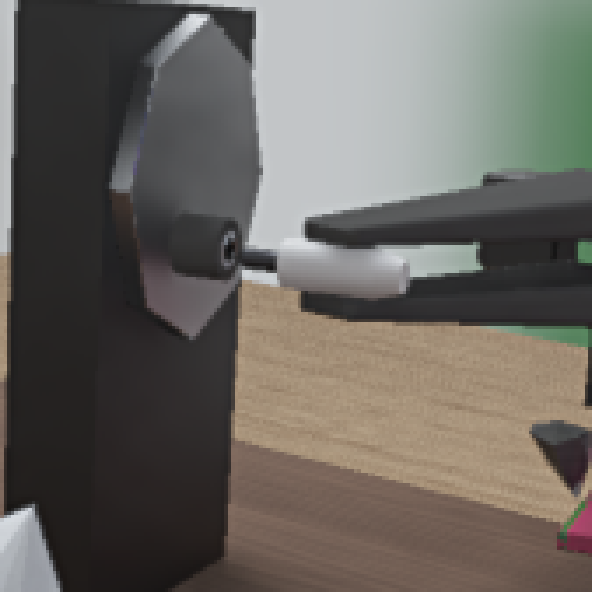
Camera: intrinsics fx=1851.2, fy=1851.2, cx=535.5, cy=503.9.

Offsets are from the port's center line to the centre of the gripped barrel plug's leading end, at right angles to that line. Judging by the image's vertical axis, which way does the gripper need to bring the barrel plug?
Up
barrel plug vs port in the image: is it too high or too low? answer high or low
low
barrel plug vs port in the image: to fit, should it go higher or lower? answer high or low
high
